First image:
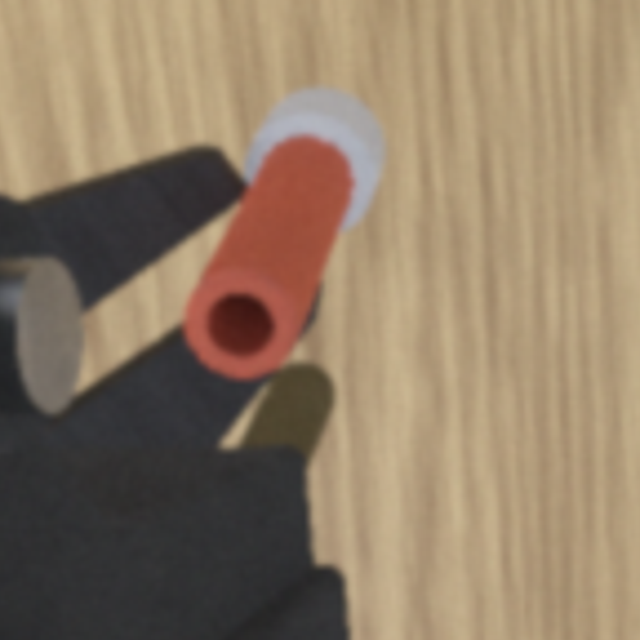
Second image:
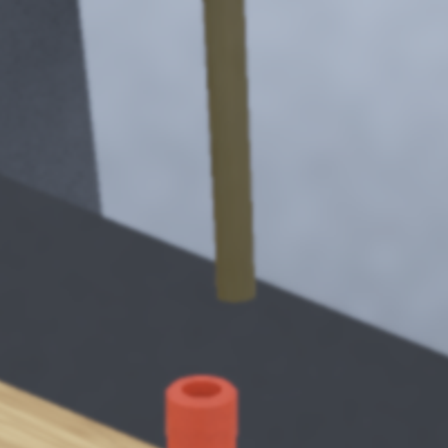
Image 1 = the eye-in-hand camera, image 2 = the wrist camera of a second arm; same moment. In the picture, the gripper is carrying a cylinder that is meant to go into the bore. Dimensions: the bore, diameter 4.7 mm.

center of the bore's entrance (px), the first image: (240, 325)
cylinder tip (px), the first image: (302, 393)
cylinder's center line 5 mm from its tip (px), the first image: (290, 419)
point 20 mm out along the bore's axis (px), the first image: (186, 440)
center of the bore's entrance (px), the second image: (201, 389)
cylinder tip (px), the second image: (236, 295)
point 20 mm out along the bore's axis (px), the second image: (201, 219)
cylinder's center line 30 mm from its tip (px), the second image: (224, 17)
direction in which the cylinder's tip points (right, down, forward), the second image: [0.05, 0.90, 0.44]
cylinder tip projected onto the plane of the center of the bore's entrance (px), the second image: (235, 374)
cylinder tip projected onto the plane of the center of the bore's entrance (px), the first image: (321, 339)
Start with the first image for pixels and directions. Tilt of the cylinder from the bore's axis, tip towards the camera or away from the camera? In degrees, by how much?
away, 3°
